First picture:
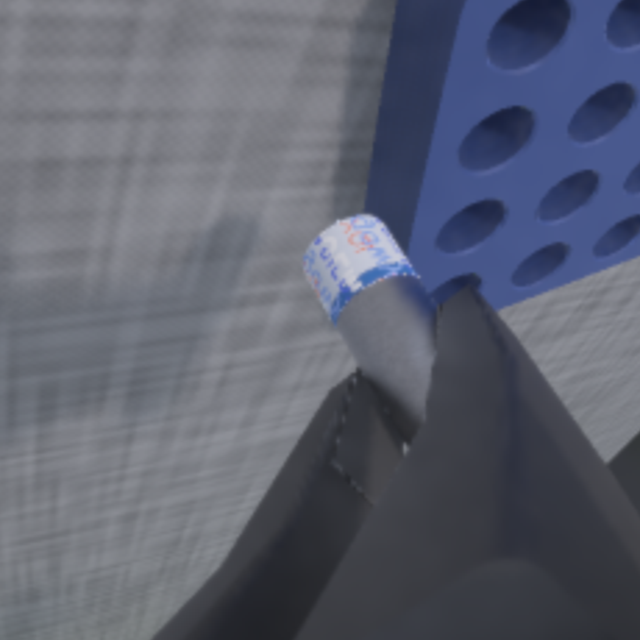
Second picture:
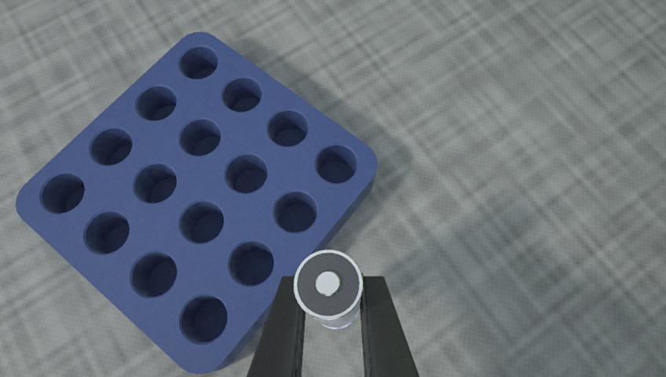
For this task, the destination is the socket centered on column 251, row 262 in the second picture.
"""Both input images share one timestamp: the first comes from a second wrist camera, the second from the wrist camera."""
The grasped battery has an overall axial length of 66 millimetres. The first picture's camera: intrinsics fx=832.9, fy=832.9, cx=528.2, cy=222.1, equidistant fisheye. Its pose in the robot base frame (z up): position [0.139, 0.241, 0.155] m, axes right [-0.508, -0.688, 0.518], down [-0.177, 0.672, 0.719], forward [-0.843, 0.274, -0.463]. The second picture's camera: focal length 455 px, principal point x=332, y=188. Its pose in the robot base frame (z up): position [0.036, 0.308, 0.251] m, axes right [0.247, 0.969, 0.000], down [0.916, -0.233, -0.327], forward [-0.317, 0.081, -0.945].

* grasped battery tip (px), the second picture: x=335, y=305
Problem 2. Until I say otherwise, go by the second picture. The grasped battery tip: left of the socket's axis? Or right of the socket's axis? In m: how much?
right, 0.036 m
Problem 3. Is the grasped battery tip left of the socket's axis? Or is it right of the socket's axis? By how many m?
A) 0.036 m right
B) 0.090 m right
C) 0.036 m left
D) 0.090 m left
A
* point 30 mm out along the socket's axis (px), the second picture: x=237, y=248
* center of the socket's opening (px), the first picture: x=498, y=142
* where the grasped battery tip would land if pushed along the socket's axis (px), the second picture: x=335, y=306
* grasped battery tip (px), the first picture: x=343, y=247
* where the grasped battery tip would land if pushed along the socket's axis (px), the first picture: x=325, y=214
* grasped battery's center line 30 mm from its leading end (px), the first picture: x=417, y=366
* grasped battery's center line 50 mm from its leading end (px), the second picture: x=330, y=290
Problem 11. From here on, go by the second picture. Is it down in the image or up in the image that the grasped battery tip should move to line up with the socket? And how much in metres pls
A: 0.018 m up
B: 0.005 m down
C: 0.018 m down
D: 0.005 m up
A
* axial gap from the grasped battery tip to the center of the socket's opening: 0.009 m
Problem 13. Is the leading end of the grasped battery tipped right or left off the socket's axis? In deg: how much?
right, 2.2°
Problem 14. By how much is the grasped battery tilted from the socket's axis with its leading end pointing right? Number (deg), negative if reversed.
2.2
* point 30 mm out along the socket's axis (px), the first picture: x=574, y=243
